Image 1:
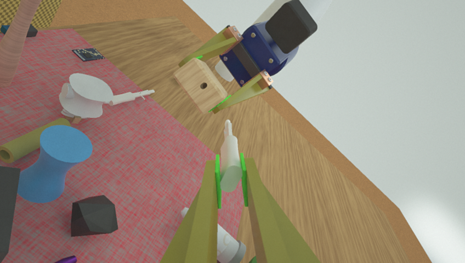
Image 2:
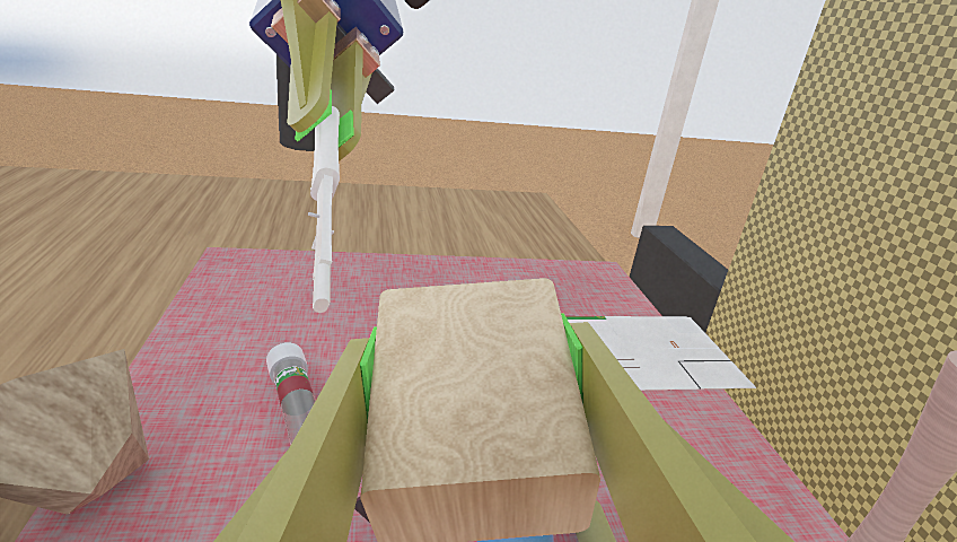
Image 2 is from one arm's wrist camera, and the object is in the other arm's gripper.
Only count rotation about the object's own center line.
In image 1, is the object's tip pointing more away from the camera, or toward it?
away

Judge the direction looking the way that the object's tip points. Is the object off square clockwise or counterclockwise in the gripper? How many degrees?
clockwise, 29.2°

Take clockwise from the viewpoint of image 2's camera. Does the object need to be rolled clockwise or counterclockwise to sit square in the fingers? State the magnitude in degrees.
clockwise, 29.2°

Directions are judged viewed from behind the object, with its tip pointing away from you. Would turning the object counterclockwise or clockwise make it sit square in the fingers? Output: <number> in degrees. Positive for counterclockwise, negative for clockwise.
29.2

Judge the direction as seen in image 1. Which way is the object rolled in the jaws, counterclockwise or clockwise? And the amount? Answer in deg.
clockwise, 29.2°

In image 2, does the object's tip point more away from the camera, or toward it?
toward
